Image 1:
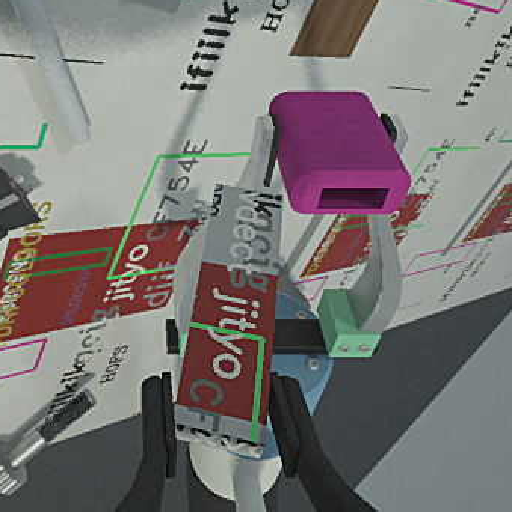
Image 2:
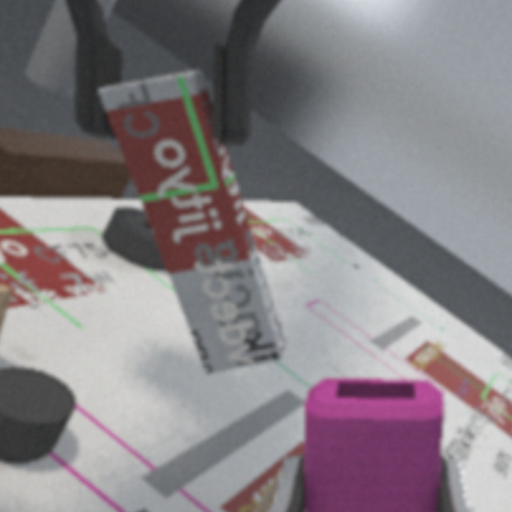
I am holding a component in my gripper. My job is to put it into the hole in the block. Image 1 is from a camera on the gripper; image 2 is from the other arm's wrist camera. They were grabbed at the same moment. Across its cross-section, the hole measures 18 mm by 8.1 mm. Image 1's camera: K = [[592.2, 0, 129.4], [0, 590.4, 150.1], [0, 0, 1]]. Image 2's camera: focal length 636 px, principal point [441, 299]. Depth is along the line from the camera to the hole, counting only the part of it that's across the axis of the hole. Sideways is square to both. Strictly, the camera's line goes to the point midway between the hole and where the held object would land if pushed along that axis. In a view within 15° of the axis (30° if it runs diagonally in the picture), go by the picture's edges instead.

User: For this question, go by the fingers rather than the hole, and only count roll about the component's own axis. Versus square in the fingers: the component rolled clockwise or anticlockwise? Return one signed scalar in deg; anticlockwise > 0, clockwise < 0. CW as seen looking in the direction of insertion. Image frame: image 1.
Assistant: 1
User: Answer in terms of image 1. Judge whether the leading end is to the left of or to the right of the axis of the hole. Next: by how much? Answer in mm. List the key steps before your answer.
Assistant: Leading end at [247, 197], hole at [352, 199]
Gap along the axis ≈ 4.6 mm
Pushed straight in, it lands at [245, 185]
Its miss has a component of 98.3 px to the left
Scale that way ≈ 3.83 px/mm
Offset = 98.3 / 3.83 = 25.7 mm
Final answer: 25.7 mm left
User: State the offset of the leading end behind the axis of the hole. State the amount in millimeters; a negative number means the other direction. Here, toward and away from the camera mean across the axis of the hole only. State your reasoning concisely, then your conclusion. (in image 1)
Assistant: Image 1: leading end at [247, 197], hole at [352, 199]
Image 2: leading end at [247, 359], hole at [376, 390]
Let g be the gap along the axis, d the offset away from image 1's camera, and s the offset to the right in image 1
s ≈ -25.7 mm
In image 1 it looks -8.8 mm out along the axis: 0.75 g + 0.66 d + 0.07 s = -8.8
In image 2 it looks 6.4 mm out along the axis: 0.88 g - 0.44 d + 0.18 s = 6.4
Solving: g = 4.6 mm, d = -15.8 mm
Final answer: -15.8
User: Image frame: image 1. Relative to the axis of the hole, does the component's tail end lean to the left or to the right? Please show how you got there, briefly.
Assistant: Leading end at [247, 197]
50 mm back along its center line: [224, 380]
If it were straight, that would be at [286, 377]
The difference has a component of 61.8 px to the left
At about 5.0 px/mm, that's 61.8 / 5.0 = 12.4 mm
Its tail end leans asin(12.4 / 50) = 14° that way, so its leading end points to the right
Final answer: left
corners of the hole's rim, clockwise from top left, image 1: [322, 188], [389, 188], [381, 209], [316, 209]
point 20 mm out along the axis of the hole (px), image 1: [375, 256]
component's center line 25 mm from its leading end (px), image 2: [213, 259]
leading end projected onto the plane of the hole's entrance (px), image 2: [247, 377]
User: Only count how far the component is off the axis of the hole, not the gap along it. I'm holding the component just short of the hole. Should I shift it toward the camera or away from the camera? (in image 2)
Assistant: I should shift it toward the camera.
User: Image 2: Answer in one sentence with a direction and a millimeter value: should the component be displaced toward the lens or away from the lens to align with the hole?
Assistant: It should be displaced 8.2 mm toward the lens.
